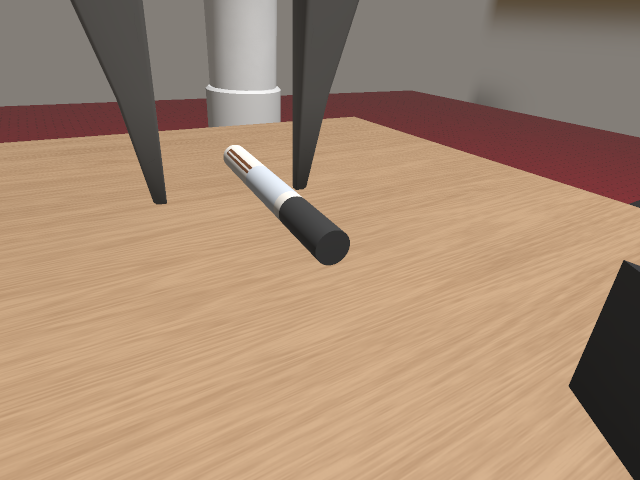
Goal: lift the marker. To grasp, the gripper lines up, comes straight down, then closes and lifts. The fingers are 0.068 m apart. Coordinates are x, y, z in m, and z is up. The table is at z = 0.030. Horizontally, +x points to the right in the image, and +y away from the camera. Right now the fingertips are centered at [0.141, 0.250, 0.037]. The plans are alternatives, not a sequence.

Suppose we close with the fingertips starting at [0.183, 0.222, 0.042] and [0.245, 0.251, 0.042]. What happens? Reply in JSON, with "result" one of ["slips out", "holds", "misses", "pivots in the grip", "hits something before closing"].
{"result": "hits something before closing"}

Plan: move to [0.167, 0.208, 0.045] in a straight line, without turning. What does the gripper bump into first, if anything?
Nothing

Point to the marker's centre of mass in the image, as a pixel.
[272, 191]
